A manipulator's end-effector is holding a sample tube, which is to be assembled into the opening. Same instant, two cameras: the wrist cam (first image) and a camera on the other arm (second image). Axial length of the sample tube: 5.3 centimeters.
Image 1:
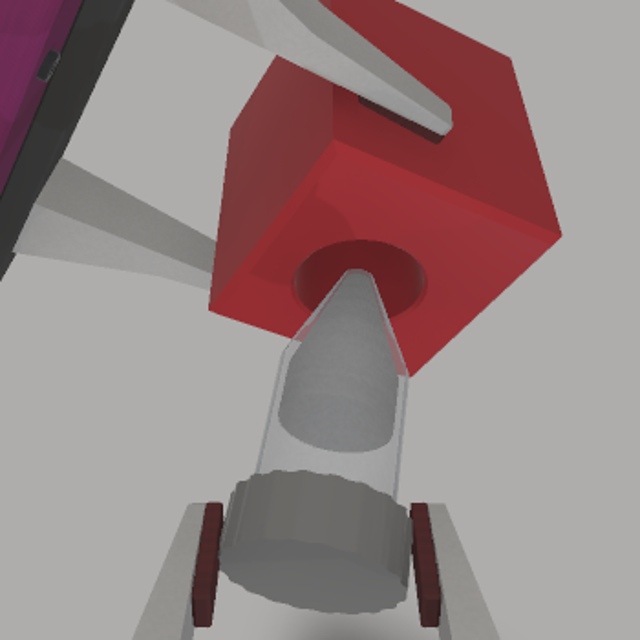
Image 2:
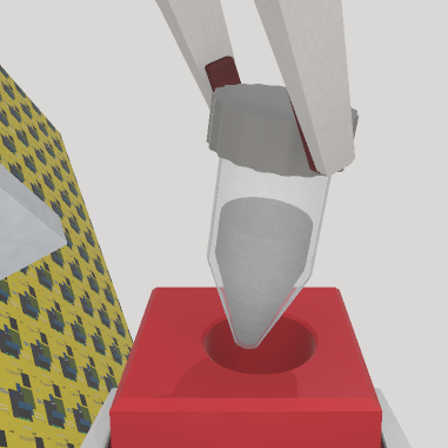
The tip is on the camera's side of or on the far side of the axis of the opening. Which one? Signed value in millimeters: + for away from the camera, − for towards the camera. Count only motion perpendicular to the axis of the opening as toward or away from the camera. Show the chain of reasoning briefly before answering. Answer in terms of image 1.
Image 1: tip at (358, 277), opening at (359, 286)
Image 2: tip at (247, 340), opening at (259, 338)
Let g be the gap along the axis, d the offset away from image 1's camera, and s the offset to the right in image 1
s ≈ 0.0 mm
In image 1 it looks -1.7 mm out along the axis: 0.77 g + 0.64 d = -1.7
In image 2 it looks -2.7 mm across the axis (right is positive): 0.83 d - 0.56 s = -2.7
Solving: g = 0.5 mm, d = -3.3 mm
Final answer: -3.3
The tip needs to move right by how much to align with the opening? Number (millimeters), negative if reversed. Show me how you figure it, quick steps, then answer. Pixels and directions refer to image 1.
Tip at (358, 277), opening at (359, 286)
Gap along the axis ≈ 0.6 mm
Pushed straight in, it lands at (358, 275)
Its miss has a component of 0.3 px left
Scale that way ≈ 5.44 px/mm
Offset = 0.3 / 5.44 = 0.1 mm
Final answer: 0.1
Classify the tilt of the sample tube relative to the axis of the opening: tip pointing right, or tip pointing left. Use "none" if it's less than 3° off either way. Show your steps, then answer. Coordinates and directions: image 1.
Tip at (358, 277)
50 mm back along its center line: (313, 558)
If it were straight, that would be at (370, 553)
The difference has a component of 57.7 px left
At about 7.13 px/mm, that's 57.7 / 7.13 = 8.1 mm
Its tail end leans asin(8.1 / 50) = 9° that way, so its tip points right
Final answer: right
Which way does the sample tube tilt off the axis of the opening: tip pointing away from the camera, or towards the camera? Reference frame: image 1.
towards
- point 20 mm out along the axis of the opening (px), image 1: (363, 378)
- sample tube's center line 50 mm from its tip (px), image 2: (282, 116)
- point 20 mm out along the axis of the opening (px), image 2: (260, 251)
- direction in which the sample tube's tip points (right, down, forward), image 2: [-0.13, 0.94, 0.31]
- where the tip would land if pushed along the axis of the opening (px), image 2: (247, 342)
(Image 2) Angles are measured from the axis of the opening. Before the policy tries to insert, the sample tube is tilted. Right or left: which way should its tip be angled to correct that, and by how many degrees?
Right, 8 degrees
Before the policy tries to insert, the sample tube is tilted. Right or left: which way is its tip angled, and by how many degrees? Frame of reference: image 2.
Left, 8 degrees
